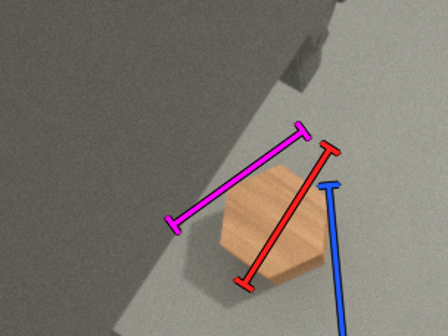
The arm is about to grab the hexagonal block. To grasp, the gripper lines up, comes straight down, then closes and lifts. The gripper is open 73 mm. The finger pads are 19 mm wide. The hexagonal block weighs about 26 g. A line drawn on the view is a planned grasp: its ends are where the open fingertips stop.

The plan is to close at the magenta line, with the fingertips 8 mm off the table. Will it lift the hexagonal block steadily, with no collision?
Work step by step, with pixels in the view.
Open fingertips: (173, 225) and (302, 131)
Way in: clear.
The fingers overlap it by 21 mm from their tips.
They meet a corner or a slope.
That's too steep for friction to hold.
Answer: No.
